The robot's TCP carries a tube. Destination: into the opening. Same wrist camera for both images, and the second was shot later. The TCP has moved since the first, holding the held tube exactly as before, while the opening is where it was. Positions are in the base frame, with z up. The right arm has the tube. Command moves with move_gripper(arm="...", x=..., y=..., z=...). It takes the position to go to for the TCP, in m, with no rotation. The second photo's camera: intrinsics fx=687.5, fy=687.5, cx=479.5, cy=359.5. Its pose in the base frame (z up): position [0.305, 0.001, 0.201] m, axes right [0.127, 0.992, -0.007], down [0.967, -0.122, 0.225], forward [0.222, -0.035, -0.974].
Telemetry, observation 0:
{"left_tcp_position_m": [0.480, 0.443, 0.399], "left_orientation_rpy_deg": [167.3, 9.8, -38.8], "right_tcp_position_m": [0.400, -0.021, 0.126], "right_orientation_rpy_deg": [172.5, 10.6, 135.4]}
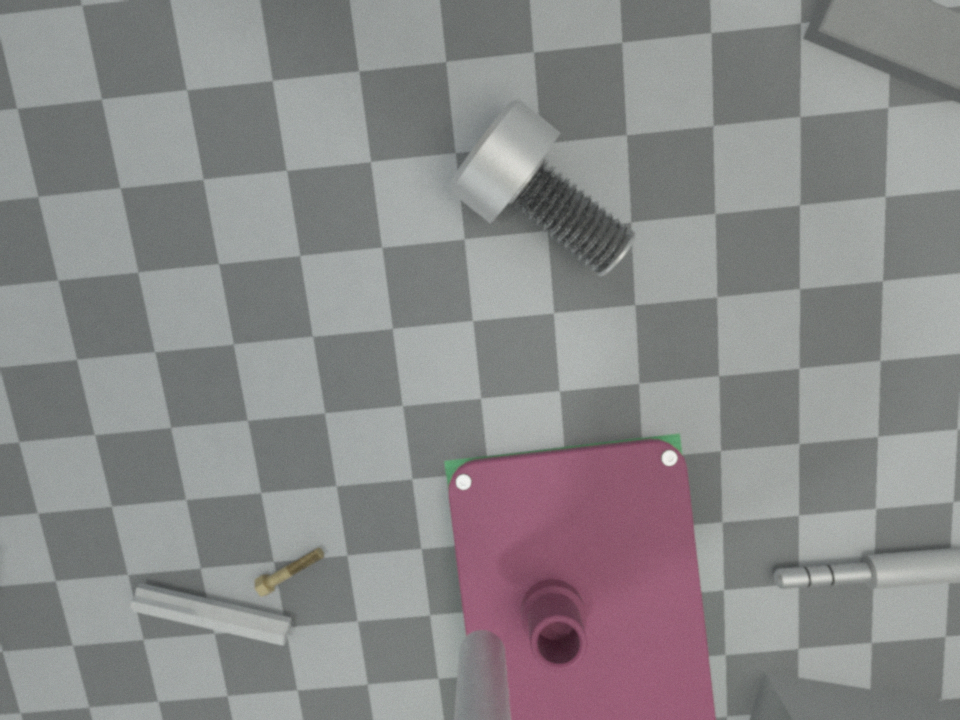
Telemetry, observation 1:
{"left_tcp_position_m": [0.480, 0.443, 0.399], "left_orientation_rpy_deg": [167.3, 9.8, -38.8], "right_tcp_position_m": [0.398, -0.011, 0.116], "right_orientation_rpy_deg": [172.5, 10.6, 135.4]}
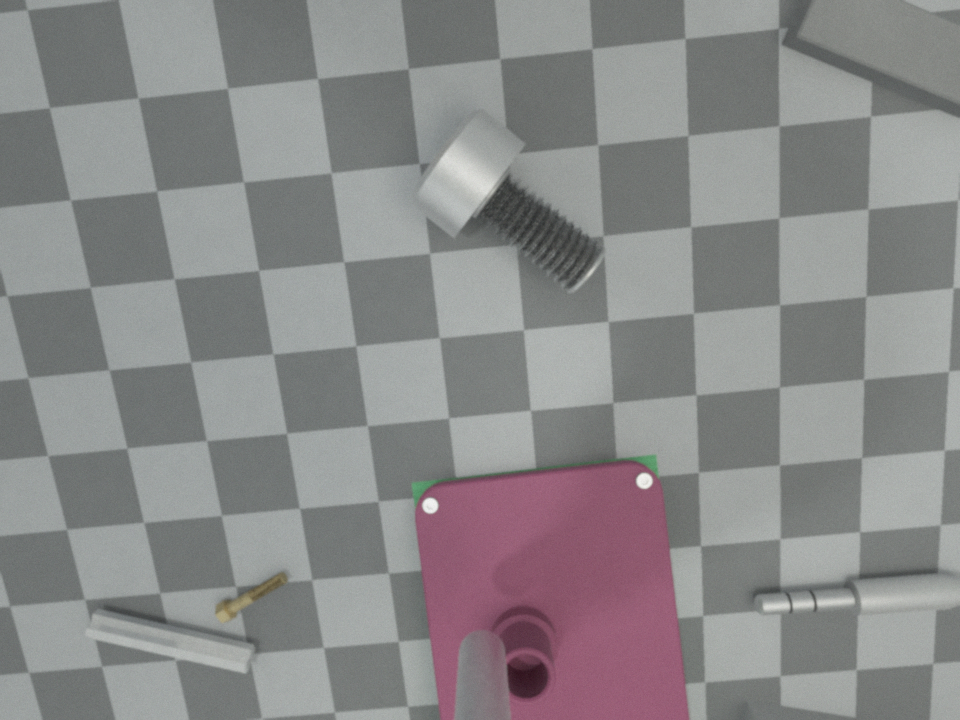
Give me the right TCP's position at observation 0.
[0.400, -0.021, 0.126]
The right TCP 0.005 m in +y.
move_gripper(arm="right", x=0.398, y=-0.006, z=0.116)
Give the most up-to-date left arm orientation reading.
[167.3, 9.8, -38.8]
